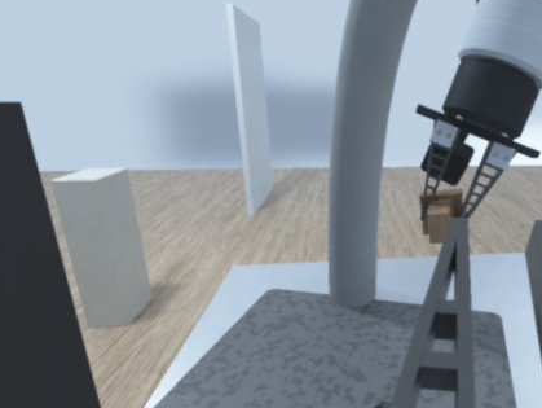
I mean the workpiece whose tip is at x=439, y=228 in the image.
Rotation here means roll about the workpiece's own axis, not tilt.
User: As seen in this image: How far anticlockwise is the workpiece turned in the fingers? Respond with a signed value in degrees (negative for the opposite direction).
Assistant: 27
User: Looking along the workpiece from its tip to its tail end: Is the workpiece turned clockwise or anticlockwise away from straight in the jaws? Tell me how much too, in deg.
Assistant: anticlockwise, 27 degrees
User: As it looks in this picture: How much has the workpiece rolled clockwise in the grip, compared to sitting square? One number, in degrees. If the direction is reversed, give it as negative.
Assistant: -27
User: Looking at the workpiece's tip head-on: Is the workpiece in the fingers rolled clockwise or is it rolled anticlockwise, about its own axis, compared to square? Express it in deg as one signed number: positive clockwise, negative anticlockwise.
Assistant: -27
